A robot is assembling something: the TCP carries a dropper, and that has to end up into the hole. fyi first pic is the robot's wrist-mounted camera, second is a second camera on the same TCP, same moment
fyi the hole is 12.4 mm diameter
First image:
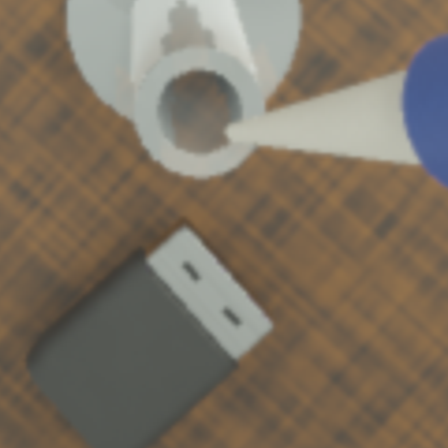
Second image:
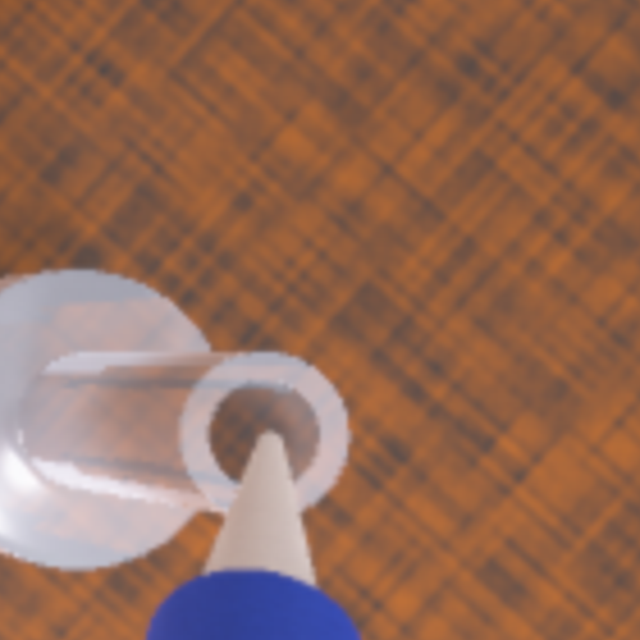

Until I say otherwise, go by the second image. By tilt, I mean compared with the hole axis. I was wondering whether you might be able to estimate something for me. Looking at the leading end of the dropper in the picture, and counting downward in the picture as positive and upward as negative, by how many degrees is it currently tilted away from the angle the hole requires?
-22°

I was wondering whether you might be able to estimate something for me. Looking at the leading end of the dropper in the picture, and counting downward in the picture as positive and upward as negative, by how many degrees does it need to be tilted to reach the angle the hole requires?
+22°

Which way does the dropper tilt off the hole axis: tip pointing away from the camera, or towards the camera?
away

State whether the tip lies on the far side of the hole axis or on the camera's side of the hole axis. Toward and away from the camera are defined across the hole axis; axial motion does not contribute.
camera's side

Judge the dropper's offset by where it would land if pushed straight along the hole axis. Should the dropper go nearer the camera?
No
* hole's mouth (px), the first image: (199, 111)
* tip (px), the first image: (233, 132)
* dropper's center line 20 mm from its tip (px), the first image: (316, 125)
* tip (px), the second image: (270, 442)
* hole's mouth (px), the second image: (264, 435)
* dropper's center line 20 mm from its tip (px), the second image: (263, 519)
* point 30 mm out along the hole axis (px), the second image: (424, 449)
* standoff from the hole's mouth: 0.0095 m
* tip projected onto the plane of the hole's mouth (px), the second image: (226, 438)
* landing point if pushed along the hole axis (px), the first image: (228, 109)

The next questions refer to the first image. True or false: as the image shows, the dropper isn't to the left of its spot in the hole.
True

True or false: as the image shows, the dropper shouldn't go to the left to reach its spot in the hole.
False

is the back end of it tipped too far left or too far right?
right

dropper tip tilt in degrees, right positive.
-30

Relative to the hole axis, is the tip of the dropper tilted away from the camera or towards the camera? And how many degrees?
16° away

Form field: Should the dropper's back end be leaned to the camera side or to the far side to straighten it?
The back end should be leaned 16° to the far side.
